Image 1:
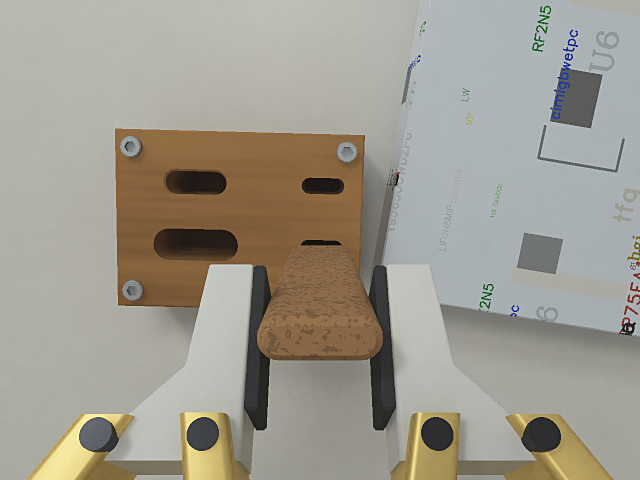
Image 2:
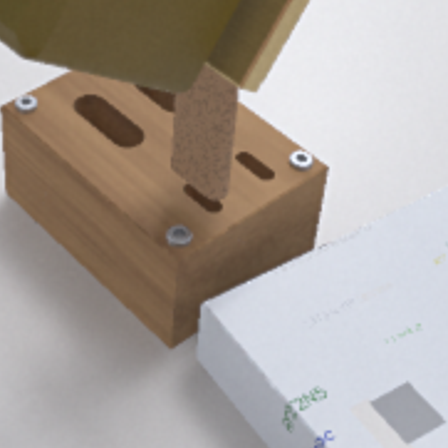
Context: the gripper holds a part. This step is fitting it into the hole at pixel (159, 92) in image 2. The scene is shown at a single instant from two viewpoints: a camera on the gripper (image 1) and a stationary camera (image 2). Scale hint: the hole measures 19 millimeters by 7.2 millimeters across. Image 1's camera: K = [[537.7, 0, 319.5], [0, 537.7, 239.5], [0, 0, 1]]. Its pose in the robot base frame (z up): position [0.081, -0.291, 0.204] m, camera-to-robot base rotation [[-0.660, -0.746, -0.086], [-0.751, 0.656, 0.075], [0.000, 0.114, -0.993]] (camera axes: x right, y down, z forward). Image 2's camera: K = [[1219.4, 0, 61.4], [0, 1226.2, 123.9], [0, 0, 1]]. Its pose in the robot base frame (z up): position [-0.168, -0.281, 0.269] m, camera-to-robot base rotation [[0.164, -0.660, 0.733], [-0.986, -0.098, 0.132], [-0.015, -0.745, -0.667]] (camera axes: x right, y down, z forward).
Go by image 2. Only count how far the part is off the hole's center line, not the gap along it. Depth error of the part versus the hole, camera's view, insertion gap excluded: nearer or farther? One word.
nearer

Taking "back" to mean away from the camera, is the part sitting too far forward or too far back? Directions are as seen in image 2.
too far forward

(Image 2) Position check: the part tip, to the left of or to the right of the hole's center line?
Right

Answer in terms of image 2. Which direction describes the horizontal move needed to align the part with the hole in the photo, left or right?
Left
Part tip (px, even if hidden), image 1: (320, 255)
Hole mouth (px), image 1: (195, 182)
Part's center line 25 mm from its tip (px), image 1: (320, 269)
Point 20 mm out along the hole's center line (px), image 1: (178, 183)
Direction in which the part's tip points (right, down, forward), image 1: [0.00, -0.11, 0.99]
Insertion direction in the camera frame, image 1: [0.00, -0.11, 0.99]
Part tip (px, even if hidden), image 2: (198, 181)
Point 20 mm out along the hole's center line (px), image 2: (162, 38)
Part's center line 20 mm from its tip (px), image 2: (203, 125)
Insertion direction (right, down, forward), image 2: [0.01, 0.74, 0.67]
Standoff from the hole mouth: 6.6 mm
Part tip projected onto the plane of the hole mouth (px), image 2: (197, 199)
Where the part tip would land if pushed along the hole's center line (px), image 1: (320, 252)
